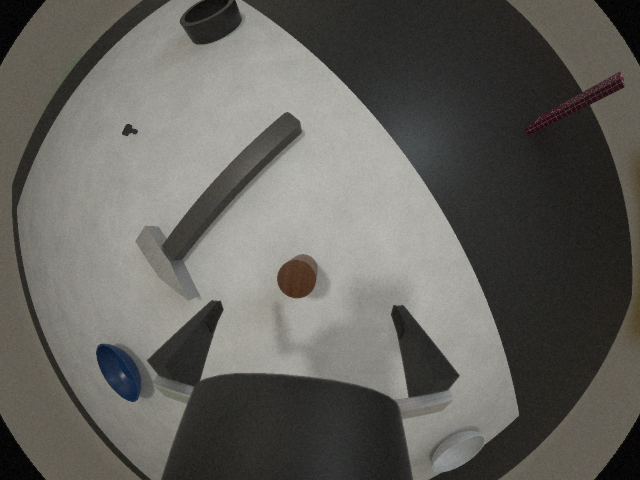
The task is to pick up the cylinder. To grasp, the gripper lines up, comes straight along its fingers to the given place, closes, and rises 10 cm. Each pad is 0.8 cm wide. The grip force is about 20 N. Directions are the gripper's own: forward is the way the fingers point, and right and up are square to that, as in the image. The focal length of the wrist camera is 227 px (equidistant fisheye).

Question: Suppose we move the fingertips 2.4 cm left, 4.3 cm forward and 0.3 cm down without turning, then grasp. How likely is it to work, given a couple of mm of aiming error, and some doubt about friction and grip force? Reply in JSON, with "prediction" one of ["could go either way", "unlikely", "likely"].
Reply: {"prediction": "could go either way"}

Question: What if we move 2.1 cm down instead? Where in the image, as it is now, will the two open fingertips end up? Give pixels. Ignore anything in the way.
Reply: [229, 327] and [385, 331]

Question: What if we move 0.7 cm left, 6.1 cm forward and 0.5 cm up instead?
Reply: [239, 252] and [366, 254]
